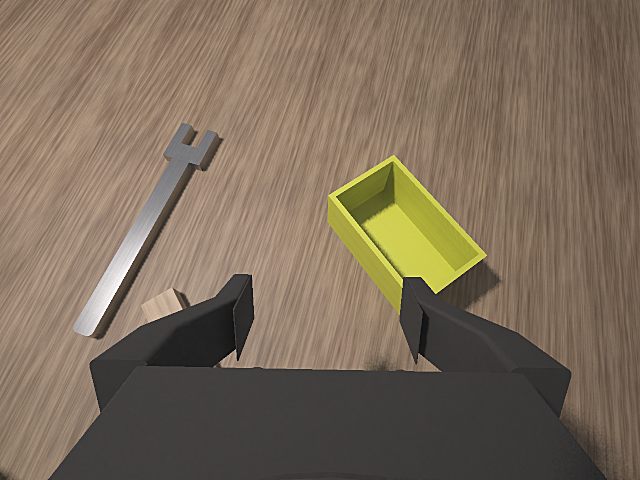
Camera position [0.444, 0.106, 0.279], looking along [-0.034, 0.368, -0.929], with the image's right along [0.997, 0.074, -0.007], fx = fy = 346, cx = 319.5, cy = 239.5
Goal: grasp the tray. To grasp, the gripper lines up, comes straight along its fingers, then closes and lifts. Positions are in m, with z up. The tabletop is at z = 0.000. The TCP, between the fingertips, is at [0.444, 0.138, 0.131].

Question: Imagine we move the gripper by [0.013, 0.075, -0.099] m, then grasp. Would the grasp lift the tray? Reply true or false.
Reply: true

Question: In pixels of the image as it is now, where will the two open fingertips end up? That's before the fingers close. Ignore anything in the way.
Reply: [307, 231] and [390, 232]

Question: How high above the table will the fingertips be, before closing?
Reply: 0.032 m

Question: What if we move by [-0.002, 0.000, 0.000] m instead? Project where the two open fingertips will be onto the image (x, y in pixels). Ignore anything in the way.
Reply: [248, 296] and [396, 298]

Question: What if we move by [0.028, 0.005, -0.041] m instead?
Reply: [320, 307] and [437, 309]

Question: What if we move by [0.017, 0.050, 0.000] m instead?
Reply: [303, 197] and [435, 199]

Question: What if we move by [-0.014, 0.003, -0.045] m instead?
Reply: [244, 307] and [359, 309]

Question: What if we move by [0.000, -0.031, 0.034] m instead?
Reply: [218, 370] and [426, 374]

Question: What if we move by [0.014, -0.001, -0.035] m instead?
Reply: [292, 314] and [414, 316]

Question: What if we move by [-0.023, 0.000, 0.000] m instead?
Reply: [202, 293] and [348, 295]
